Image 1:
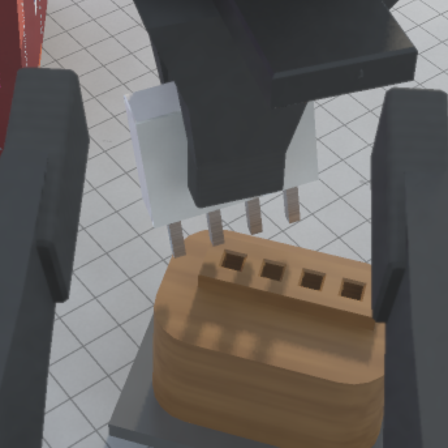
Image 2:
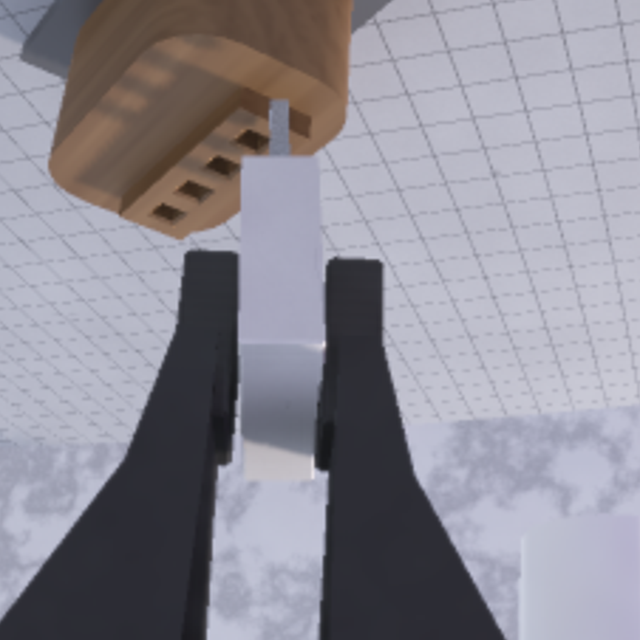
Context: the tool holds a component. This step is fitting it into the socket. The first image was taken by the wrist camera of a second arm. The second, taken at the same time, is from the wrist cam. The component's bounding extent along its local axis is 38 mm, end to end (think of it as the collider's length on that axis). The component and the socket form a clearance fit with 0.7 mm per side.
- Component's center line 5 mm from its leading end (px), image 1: [234, 217]
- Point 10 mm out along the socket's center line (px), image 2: [199, 240]
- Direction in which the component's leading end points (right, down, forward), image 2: [0.00, -0.79, 0.62]
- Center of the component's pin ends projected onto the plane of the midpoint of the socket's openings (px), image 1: [235, 245]
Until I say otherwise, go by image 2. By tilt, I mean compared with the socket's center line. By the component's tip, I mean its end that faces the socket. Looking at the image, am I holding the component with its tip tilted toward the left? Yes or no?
Yes
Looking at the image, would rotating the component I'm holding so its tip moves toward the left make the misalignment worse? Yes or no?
Yes
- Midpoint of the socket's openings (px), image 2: [207, 180]
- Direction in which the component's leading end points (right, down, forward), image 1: [0.10, 0.79, 0.60]
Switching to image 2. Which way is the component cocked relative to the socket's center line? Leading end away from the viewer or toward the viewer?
Away
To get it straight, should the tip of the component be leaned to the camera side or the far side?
Lean it 8° to the camera side.
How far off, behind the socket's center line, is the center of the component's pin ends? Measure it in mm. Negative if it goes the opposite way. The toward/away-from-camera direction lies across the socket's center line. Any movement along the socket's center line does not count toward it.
-9.1
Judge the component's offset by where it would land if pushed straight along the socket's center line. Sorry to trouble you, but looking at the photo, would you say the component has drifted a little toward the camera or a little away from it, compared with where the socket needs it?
toward
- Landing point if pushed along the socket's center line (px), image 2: [279, 151]
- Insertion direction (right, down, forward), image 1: [-0.04, 0.78, 0.63]
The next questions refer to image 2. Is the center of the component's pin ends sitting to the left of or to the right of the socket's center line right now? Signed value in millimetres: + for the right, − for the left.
9.6
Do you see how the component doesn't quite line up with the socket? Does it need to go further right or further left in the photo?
It needs to go further left.
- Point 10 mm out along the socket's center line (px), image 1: [296, 239]
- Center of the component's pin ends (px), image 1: [236, 235]
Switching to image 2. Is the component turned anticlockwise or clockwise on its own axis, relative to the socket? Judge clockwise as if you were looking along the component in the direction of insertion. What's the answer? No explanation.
Anticlockwise
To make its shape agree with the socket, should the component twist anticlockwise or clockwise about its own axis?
Clockwise
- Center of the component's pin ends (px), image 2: [278, 169]
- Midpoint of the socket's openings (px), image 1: [292, 274]
